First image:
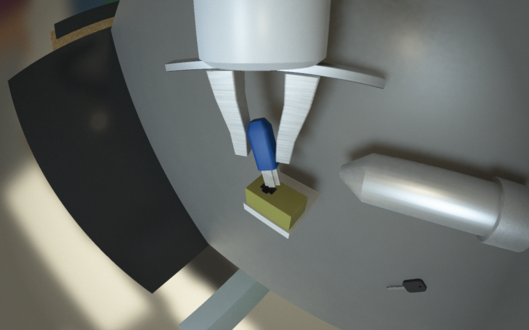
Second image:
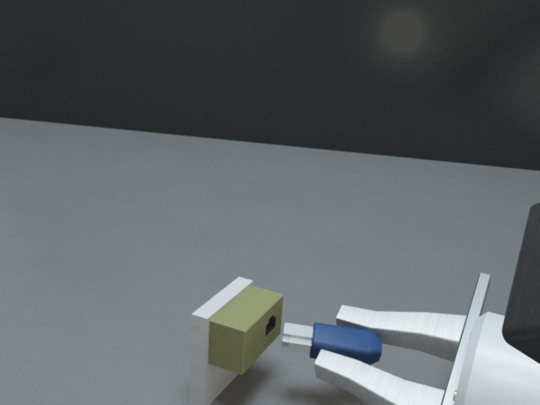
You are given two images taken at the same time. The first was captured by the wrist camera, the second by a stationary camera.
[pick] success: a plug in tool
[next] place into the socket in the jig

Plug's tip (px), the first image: (274, 183)
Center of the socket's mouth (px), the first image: (268, 188)
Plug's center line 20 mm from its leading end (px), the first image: (267, 159)
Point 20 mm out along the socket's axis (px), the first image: (268, 169)
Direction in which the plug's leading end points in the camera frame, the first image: [0.24, 0.88, 0.41]
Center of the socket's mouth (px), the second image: (270, 326)
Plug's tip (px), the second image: (282, 335)
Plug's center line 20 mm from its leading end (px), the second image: (321, 341)
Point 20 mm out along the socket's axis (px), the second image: (306, 336)
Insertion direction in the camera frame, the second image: [-0.90, -0.19, 0.39]
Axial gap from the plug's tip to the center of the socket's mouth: 9 mm
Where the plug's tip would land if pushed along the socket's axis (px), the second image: (266, 330)
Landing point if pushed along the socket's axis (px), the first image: (273, 191)

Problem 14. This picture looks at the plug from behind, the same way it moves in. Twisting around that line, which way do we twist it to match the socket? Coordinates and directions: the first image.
Clockwise.

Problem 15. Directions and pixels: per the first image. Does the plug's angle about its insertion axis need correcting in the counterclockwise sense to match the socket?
No.

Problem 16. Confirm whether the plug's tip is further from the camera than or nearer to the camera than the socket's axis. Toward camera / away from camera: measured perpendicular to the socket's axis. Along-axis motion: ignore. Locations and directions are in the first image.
Nearer

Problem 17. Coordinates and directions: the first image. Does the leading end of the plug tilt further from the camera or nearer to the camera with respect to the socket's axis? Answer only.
Nearer

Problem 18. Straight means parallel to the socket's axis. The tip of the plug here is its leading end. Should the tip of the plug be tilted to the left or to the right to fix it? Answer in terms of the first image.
The tip should be tilted to the left.

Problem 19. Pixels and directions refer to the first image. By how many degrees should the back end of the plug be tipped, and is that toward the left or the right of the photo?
14.2°, toward the right.

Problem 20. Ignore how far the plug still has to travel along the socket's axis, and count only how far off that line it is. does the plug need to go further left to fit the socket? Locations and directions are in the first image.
yes

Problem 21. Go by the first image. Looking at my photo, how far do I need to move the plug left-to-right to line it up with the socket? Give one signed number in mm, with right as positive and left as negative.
-4 mm
